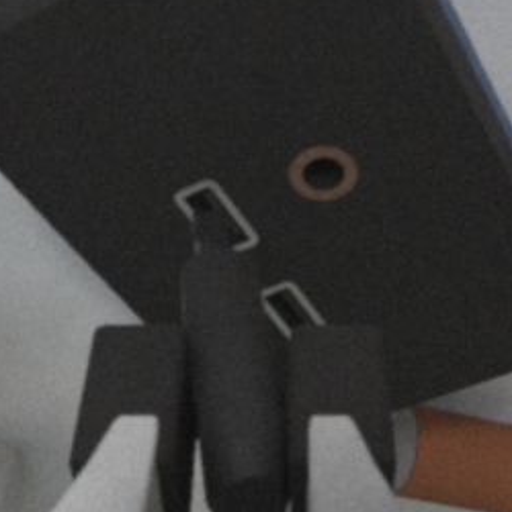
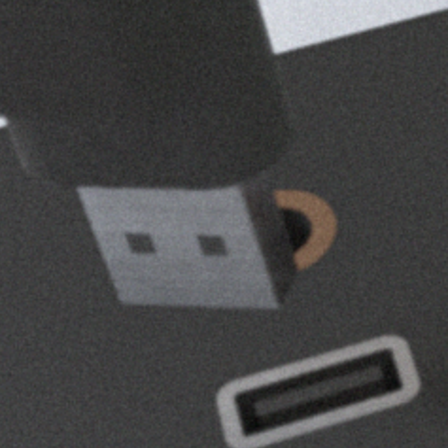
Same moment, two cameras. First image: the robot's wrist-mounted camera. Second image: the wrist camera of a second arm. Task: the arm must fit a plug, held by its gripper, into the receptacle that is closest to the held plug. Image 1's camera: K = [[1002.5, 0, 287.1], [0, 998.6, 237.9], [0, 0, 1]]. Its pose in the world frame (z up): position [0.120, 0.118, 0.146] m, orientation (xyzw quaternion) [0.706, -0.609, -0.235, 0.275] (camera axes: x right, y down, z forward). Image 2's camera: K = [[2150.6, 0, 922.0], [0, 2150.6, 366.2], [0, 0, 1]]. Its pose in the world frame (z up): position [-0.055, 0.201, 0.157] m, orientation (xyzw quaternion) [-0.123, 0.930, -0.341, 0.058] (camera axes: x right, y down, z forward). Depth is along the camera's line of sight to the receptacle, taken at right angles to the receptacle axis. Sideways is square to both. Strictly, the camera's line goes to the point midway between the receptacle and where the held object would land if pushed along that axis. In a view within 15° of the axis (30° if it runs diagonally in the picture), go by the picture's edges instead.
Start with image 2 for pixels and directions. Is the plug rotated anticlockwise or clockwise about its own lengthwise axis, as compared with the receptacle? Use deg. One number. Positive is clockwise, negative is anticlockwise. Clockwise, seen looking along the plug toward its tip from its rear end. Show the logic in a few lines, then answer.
Across its tip, its midline runs from (133, 286) to (290, 291)
Matched to the receptacle, that would run from (126, 312) to (295, 266)
So it's rolled about 29° clockwise
So: 29

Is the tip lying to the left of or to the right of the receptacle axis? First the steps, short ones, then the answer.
Tip at (211, 289), receptacle at (318, 392)
Gap along the axis ≈ 11.2 mm
Pushed straight in, it lands at (252, 388)
Its miss has a component of 60.8 px to the left
Scale that way ≈ 13.71 px/mm
Offset = 60.8 / 13.71 = 4.4 mm
So: left

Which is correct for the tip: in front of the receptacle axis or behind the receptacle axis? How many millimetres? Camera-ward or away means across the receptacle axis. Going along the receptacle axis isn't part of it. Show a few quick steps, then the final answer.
Image 2: tip at (211, 289), receptacle at (318, 392)
Image 1: tip at (210, 244), receptacle at (217, 219)
Let g be the gap along the axis, d the offset away from image 2's camera, and s the offset to the right in image 2
s ≈ -4.4 mm
In image 2 it looks 9.5 mm out along the axis: 0.68 g + 0.73 d + 0.01 s = 9.5
In image 1 it looks 3.6 mm out along the axis: 0.66 g - 0.47 d + 0.58 s = 3.6
Solving: g = 11.2 mm, d = 2.6 mm
So: 2.6 mm behind

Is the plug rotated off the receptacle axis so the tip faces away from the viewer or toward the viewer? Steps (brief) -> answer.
If it were straight, the plug would be seen about 46° from end-on
It's seen about 56° from end-on
Its rear end leans 56 - 46 = 10° away from the viewer, so its tip points toward the viewer
So: toward
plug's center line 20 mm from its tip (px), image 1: (226, 344)
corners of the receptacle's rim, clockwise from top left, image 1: (182, 197), (209, 185), (251, 239), (225, 250)
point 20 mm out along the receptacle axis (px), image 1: (210, 315)
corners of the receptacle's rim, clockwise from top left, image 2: (232, 394), (391, 346), (405, 390), (243, 439)
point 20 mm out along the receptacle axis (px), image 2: (249, 205)
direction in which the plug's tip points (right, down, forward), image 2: [0.07, 0.76, 0.64]
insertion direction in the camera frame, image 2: [0.02, 0.65, 0.76]
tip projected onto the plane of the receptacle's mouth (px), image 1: (214, 192)

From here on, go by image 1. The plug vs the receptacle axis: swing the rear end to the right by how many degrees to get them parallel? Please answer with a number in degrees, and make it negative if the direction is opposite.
-9

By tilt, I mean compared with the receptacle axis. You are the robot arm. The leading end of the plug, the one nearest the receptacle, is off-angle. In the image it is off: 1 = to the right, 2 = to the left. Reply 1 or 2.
2
